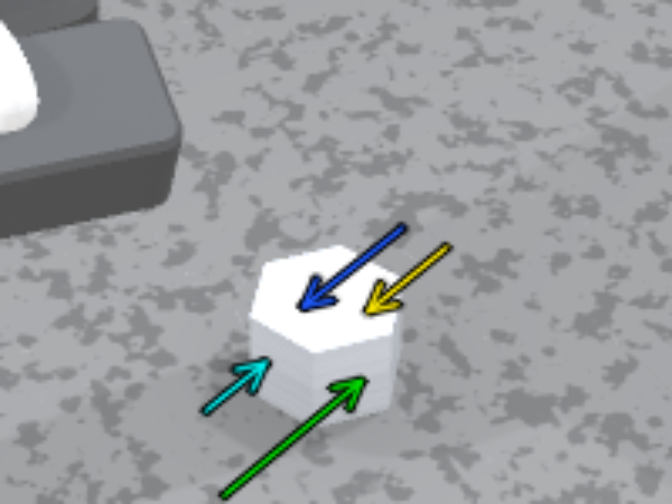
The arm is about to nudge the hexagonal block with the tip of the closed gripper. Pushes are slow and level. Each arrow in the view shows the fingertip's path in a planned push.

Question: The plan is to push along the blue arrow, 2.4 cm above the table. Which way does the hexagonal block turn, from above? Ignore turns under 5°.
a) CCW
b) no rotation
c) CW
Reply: a
